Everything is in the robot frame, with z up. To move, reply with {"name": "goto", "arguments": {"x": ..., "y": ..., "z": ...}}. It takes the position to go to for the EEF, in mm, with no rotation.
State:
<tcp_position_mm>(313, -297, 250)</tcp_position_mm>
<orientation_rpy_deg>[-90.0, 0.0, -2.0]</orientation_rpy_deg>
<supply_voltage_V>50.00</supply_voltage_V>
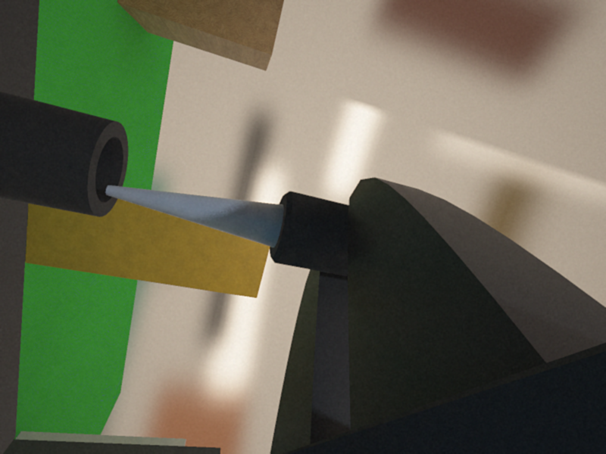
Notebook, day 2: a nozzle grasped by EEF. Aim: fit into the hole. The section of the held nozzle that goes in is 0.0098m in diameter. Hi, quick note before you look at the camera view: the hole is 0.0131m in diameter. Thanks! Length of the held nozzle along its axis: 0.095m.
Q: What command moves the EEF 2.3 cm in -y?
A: {"name": "goto", "arguments": {"x": 313, "y": -320, "z": 250}}
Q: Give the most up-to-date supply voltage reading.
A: 50.00 V
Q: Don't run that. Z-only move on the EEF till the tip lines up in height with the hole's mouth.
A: {"name": "goto", "arguments": {"x": 313, "y": -297, "z": 250}}
